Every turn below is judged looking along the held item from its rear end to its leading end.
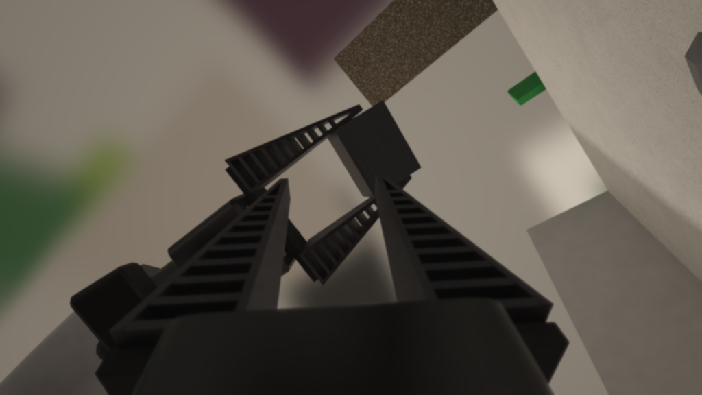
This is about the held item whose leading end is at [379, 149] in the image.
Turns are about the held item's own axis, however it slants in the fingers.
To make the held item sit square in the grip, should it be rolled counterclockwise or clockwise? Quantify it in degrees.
4.9° clockwise
